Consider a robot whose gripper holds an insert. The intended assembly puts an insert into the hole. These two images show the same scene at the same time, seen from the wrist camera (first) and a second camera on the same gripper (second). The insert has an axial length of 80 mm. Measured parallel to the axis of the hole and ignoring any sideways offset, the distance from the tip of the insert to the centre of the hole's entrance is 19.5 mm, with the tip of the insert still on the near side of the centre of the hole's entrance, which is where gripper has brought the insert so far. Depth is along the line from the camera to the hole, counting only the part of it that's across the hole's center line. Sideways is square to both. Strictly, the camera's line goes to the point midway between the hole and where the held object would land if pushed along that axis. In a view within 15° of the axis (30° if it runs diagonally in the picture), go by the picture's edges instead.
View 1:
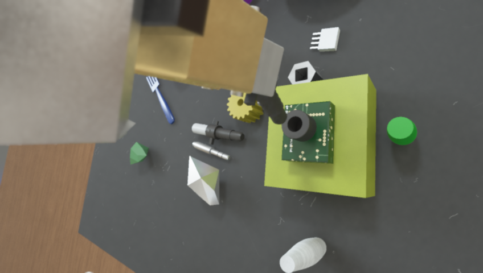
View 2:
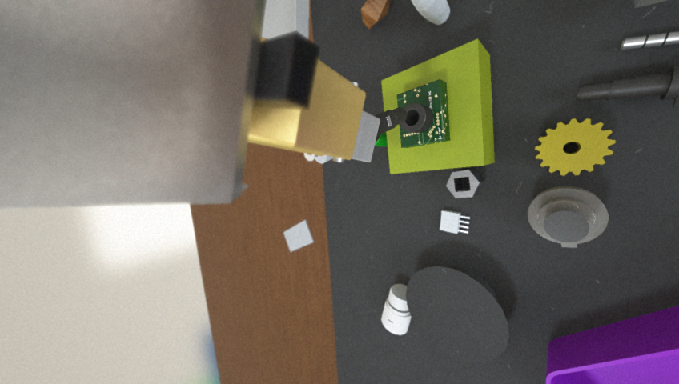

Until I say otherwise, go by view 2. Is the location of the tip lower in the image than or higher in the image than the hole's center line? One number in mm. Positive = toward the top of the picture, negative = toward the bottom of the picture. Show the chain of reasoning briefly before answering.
Tip at (401, 114), hole at (411, 117)
Gap along the axis ≈ 19.5 mm
Pushed straight in, it lands at (414, 116)
Its miss has a component of 1.5 px toward the top of the picture
Scale that way ≈ 1.38 px/mm
Offset = 1.5 / 1.38 = 1.1 mm
So: 1.1

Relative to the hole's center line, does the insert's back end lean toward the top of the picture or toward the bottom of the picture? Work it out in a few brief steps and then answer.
Tip at (401, 114)
20 mm back along its center line: (385, 121)
If it were straight, that would be at (387, 111)
The difference has a component of 10.6 px toward the bottom of the picture
At about 1.61 px/mm, that's 10.6 / 1.61 = 6.6 mm
Its back end leans asin(6.6 / 20) = 19° that way, so its tip points toward the top of the picture
So: down
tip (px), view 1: (280, 119)
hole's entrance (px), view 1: (294, 124)
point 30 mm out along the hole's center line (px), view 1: (275, 115)
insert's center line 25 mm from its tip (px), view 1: (268, 99)
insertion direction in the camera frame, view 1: [0.58, 0.15, 0.80]
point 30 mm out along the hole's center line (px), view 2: (391, 114)
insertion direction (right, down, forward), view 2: [0.68, -0.16, 0.71]
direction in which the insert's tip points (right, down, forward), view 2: [0.71, -0.45, 0.55]
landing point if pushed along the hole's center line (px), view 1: (292, 124)
